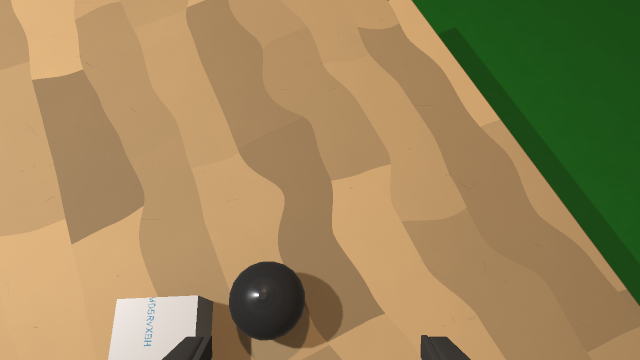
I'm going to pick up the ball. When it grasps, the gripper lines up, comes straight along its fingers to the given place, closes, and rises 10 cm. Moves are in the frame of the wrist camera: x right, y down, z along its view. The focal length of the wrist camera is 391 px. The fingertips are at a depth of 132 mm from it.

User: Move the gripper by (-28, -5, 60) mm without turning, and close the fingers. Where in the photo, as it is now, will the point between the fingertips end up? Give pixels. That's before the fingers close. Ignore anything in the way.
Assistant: (259, 283)

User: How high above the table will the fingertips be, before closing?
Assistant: 36 mm

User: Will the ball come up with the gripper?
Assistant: No.

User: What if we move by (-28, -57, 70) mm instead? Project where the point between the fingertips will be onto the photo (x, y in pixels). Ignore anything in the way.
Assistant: (264, 176)

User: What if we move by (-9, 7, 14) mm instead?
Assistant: (294, 347)
